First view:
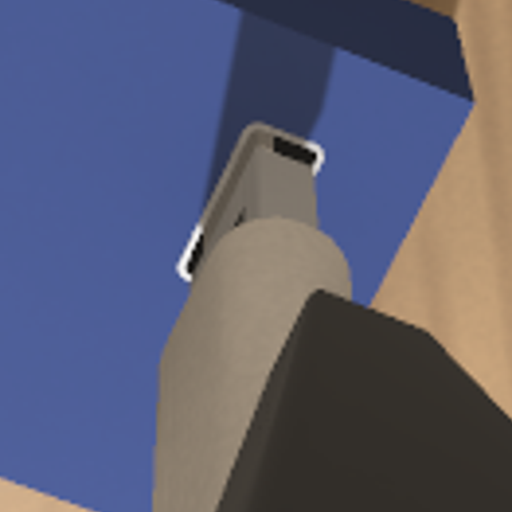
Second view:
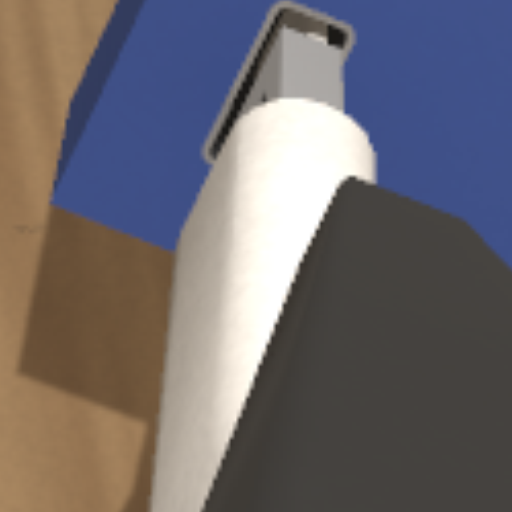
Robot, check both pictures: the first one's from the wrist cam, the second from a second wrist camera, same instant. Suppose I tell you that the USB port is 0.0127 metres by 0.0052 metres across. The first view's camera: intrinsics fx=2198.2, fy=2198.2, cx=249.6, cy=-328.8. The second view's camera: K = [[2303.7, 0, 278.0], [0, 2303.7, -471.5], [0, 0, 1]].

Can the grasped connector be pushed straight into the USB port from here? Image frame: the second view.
Yes. It's lined up and straight, so push it straight in.
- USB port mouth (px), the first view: (250, 212)
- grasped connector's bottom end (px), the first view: (251, 224)
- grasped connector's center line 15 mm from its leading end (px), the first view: (254, 347)
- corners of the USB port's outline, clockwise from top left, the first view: (253, 126), (319, 152), (247, 296), (182, 271)
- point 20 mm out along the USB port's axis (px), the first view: (255, 377)
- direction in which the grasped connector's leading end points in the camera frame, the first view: [-0.01, -0.29, 0.96]
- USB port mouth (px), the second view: (278, 94)
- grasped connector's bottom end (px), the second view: (277, 109)
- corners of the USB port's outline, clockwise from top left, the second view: (280, 3), (350, 32), (275, 183), (206, 155)
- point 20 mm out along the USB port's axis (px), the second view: (272, 263)
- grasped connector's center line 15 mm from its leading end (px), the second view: (273, 234)
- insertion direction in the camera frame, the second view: [0.02, -0.27, 0.96]
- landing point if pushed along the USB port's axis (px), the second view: (277, 95)
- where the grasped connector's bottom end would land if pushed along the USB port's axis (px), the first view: (251, 211)
